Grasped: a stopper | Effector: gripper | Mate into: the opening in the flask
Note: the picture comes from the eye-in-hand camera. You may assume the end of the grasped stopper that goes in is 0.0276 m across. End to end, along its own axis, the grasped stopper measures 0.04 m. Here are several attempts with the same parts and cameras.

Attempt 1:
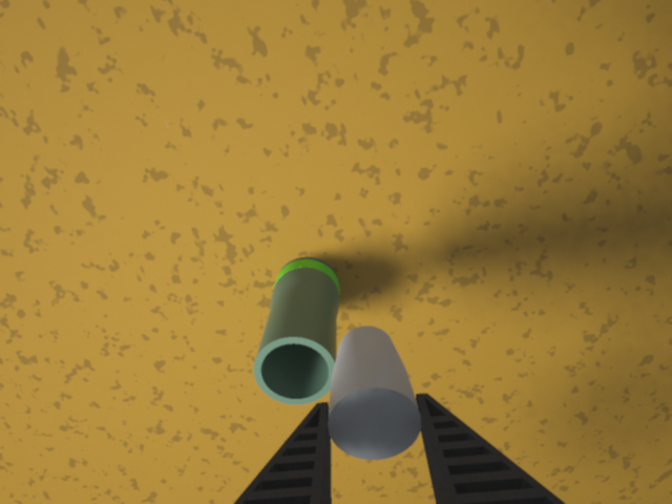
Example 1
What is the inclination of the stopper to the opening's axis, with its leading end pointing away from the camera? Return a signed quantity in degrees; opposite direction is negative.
0
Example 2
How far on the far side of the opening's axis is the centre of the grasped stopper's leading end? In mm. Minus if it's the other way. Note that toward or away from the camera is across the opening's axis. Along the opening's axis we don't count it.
-12.4
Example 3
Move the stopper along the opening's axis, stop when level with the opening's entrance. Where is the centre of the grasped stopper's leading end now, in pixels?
(366, 348)
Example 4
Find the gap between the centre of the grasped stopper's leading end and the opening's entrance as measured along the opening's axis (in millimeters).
0.2 mm

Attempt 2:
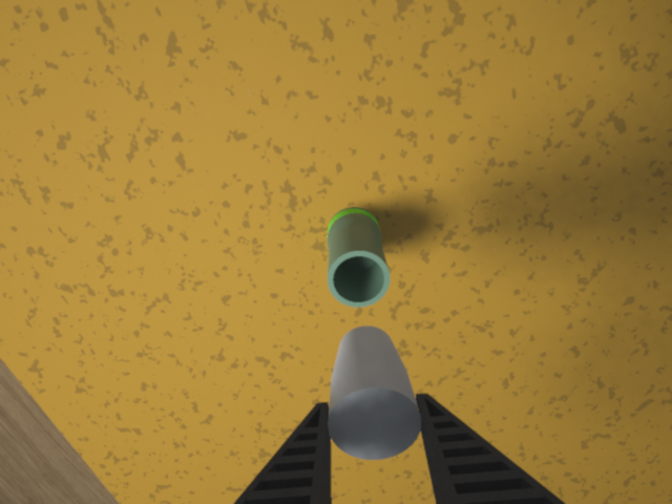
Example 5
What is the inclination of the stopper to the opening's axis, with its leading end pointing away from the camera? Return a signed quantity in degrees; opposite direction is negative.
0
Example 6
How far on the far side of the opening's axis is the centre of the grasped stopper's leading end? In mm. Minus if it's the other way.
0.0
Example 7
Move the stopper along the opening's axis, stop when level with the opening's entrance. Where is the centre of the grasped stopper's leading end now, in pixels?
(358, 279)
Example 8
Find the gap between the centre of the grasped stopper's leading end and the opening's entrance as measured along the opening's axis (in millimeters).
63.5 mm

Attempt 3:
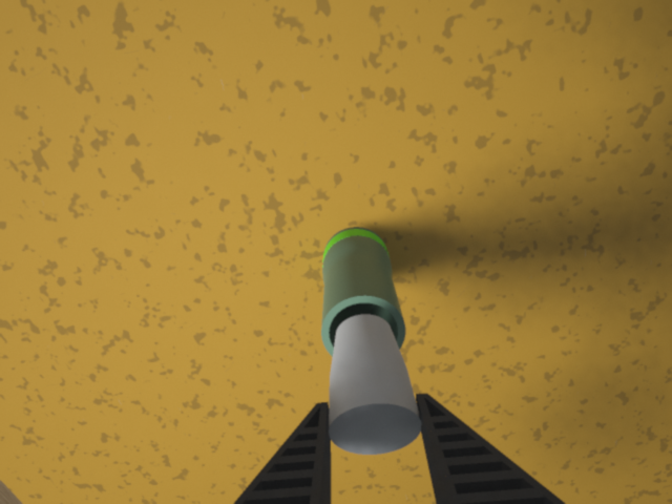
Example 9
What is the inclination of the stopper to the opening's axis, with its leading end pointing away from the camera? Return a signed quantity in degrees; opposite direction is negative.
-15
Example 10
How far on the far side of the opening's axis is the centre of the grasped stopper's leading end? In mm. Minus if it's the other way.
-2.5
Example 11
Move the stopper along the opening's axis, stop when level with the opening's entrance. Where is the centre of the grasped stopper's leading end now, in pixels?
(362, 327)
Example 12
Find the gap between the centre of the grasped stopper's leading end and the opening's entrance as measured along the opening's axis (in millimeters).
4.5 mm

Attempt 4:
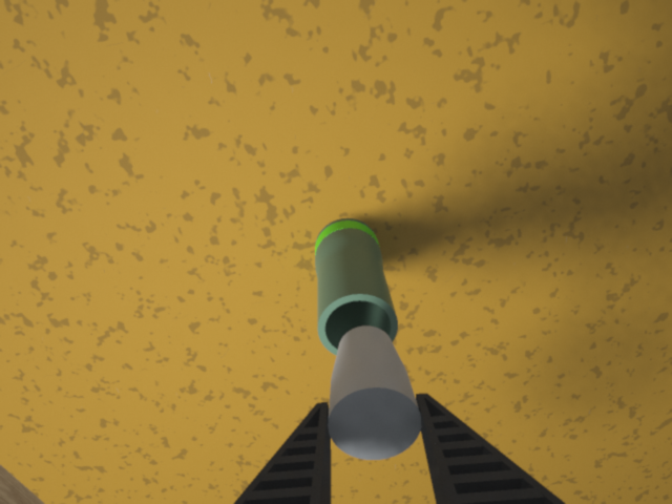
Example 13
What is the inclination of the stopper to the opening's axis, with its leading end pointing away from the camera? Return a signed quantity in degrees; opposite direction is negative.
5
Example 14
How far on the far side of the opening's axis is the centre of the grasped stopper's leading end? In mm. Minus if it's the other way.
2.4
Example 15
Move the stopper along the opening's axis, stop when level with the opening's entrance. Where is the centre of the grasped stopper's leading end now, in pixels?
(363, 332)
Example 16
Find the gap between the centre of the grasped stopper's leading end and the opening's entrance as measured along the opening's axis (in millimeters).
11.0 mm

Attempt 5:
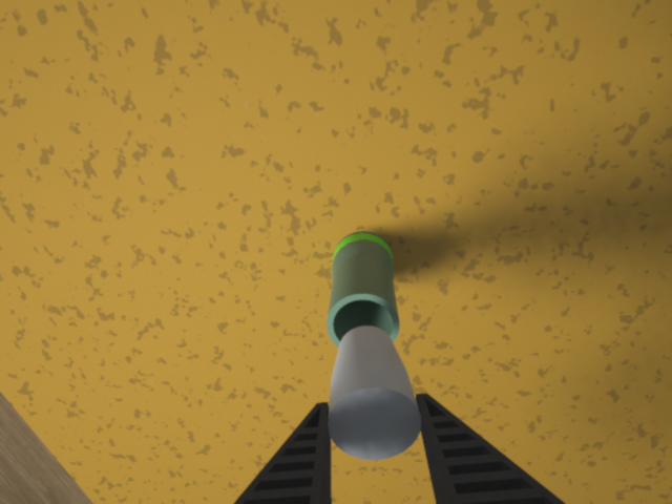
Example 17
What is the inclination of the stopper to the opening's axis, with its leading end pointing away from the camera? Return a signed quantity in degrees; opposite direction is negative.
1
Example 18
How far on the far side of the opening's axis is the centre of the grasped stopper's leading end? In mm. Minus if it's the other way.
-6.4
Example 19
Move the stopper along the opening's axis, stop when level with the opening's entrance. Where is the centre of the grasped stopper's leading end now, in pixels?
(365, 314)
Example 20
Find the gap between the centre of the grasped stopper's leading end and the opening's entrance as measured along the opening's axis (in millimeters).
26.8 mm

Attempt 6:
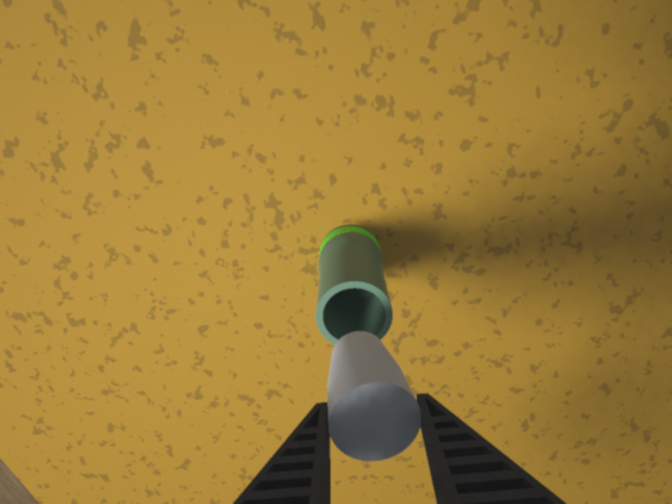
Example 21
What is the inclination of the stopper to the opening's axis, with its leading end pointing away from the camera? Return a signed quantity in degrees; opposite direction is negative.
4
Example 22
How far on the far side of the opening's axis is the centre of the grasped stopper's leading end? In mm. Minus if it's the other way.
6.9
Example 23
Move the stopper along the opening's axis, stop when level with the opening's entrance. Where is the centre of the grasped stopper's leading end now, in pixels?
(356, 329)
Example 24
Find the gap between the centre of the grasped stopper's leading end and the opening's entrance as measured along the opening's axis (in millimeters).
19.4 mm

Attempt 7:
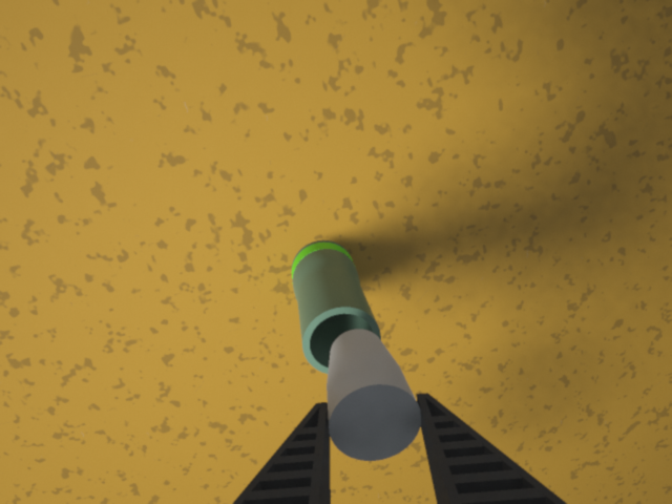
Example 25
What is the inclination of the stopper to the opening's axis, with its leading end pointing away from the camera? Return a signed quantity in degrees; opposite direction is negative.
3
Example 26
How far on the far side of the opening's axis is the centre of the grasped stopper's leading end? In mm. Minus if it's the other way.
-1.0
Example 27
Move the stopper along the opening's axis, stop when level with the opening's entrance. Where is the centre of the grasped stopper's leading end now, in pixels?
(352, 337)
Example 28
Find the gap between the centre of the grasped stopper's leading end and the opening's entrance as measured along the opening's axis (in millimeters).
11.4 mm
